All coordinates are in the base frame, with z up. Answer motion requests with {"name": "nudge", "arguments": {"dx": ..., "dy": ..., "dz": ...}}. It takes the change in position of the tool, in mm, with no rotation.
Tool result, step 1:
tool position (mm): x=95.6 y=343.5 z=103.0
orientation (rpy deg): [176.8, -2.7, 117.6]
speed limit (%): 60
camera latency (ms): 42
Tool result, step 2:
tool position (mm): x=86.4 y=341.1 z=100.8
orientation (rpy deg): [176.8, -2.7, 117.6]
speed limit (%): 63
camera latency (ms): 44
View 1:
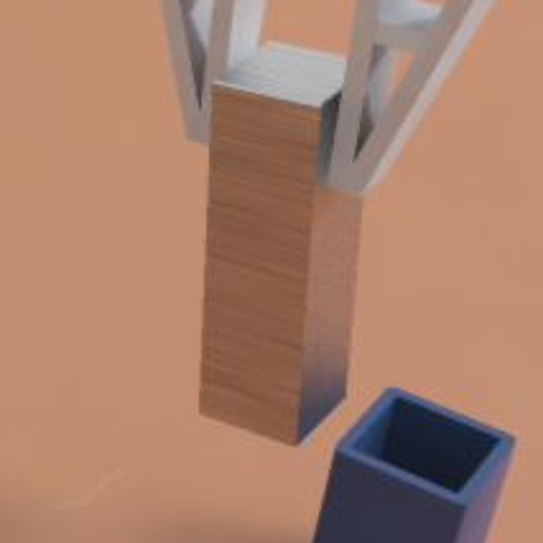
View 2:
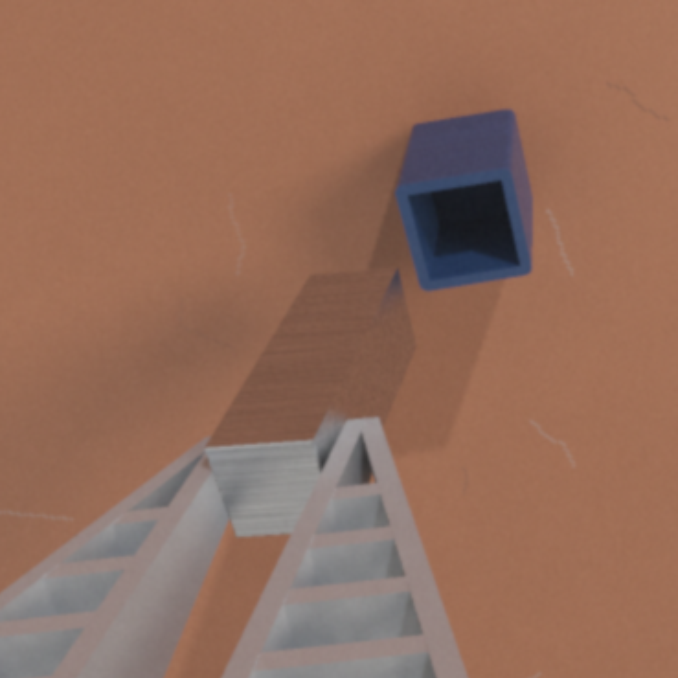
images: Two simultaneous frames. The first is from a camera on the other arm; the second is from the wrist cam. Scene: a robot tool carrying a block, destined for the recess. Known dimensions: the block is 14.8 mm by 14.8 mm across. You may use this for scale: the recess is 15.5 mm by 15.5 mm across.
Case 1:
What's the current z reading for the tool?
100.8

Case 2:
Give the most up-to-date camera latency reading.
44 ms

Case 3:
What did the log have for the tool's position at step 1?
x=95.6 y=343.5 z=103.0

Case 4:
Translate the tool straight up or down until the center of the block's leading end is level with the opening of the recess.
{"name": "nudge", "arguments": {"dx": 0.0, "dy": 0.0, "dz": -2.8}}

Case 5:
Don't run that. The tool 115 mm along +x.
{"name": "nudge", "arguments": {"dx": 115.0, "dy": 0.0, "dz": 0.0}}
